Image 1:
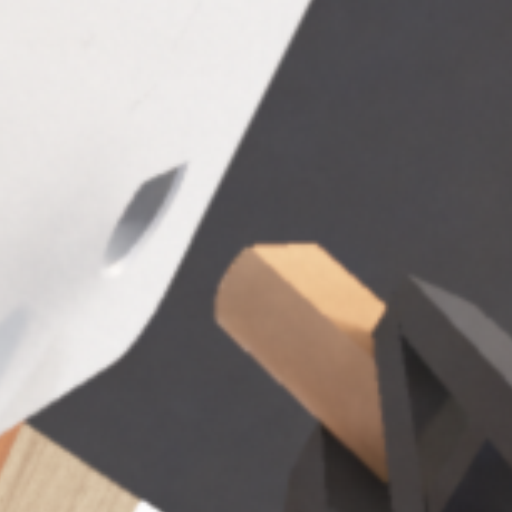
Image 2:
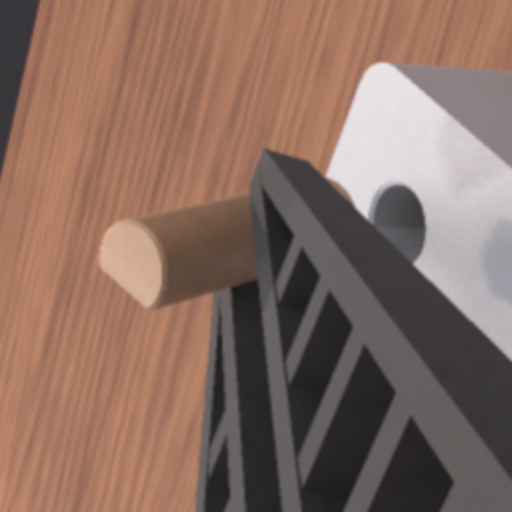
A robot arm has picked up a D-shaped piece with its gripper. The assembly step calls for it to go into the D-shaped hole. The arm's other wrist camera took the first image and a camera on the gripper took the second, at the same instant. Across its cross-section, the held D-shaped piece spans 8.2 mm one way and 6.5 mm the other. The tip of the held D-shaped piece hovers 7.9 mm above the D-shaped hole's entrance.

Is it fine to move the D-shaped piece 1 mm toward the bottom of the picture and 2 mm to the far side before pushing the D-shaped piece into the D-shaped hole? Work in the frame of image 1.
No. That move goes the wrong way. Swing the D-shaped piece's rear end 9° toward the top of the picture and 17° to the far side, pivoting on its leading end. Move the D-shaped piece 1 mm toward the bottom of the picture and 2 mm to the near side. Then guide it straight in.
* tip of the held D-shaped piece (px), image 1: (262, 273)
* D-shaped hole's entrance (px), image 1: (146, 211)
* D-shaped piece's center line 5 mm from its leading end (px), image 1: (316, 322)
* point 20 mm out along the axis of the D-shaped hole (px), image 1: (421, 384)
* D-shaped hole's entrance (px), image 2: (396, 225)
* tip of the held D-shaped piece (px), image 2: (326, 216)
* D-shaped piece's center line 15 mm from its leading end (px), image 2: (234, 240)
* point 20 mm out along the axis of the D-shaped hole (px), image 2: (235, 226)
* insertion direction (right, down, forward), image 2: [0.87, 0.09, 0.48]
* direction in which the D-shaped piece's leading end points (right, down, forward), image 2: [0.68, -0.01, 0.73]
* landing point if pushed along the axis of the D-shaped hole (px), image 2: (387, 216)
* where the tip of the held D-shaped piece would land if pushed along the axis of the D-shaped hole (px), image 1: (156, 207)
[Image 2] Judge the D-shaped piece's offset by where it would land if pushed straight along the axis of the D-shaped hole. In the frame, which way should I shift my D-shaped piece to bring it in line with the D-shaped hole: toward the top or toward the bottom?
bottom
